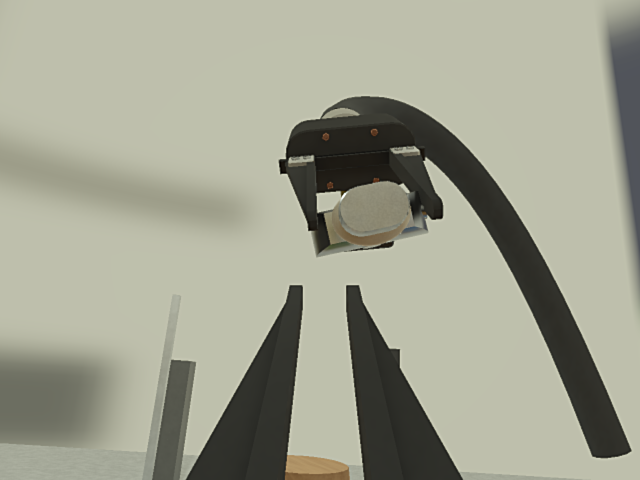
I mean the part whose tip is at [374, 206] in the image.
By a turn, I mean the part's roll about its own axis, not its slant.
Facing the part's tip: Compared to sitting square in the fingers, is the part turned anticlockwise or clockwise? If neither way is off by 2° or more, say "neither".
anticlockwise
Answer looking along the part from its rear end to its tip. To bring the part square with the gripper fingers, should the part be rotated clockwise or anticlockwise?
anticlockwise
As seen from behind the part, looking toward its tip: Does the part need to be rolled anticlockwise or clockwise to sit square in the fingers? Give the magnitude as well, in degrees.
anticlockwise, 7°
